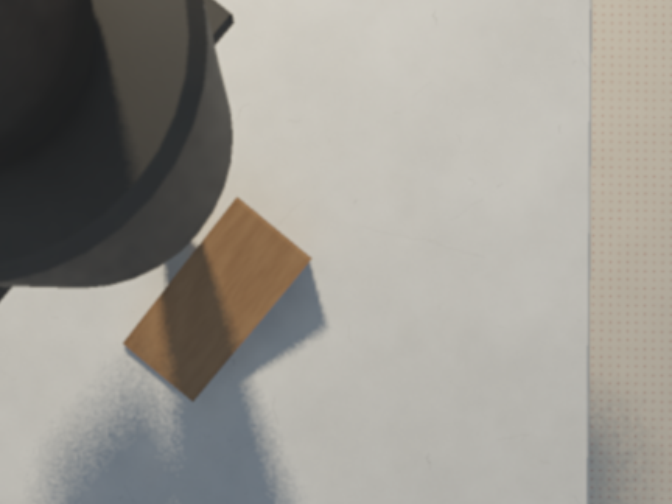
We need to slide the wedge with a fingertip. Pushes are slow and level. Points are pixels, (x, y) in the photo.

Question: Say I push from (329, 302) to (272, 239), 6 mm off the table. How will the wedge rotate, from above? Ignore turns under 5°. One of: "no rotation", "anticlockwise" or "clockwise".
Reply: anticlockwise
